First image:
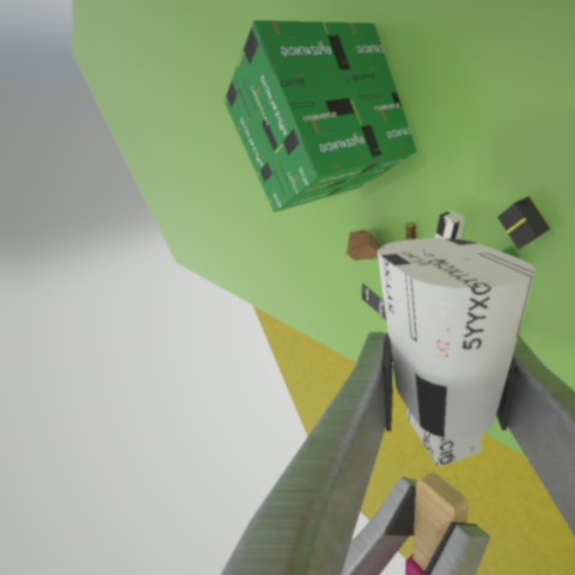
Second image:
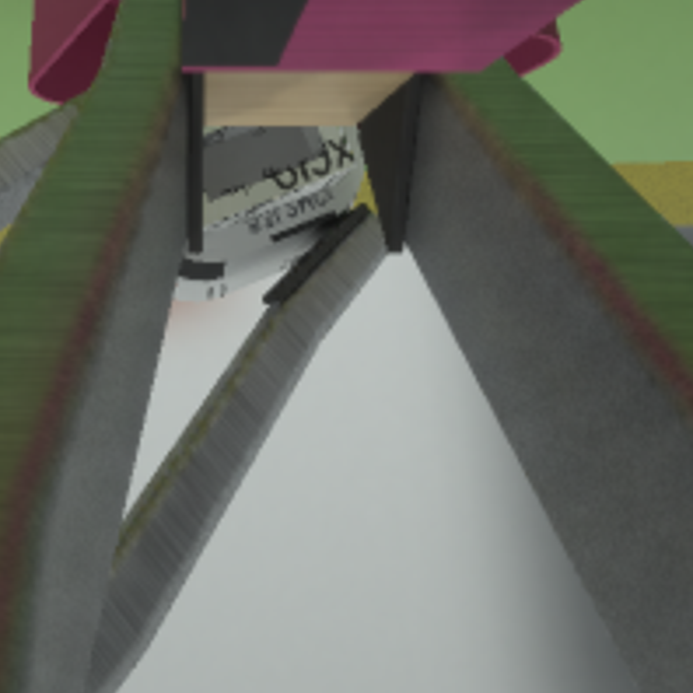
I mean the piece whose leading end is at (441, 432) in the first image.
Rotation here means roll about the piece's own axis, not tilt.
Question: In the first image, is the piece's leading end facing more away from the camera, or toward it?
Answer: away
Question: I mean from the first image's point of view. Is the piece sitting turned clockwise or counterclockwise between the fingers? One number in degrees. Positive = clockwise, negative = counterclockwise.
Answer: -22
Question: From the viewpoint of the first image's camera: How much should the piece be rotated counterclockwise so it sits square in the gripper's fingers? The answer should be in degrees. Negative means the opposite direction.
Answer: -22
